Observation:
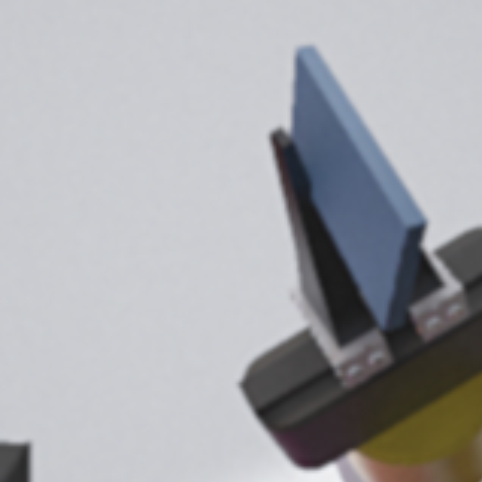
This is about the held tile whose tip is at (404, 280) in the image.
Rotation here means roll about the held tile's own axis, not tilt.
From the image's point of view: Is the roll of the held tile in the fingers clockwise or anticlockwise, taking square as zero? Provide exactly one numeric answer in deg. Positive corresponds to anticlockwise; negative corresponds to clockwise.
-20
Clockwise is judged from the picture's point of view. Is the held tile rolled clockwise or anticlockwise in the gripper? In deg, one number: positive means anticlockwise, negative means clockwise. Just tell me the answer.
-20
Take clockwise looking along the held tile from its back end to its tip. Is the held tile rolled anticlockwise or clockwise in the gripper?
Anticlockwise
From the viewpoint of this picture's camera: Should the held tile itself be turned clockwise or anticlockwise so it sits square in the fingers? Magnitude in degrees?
Anticlockwise, 20°
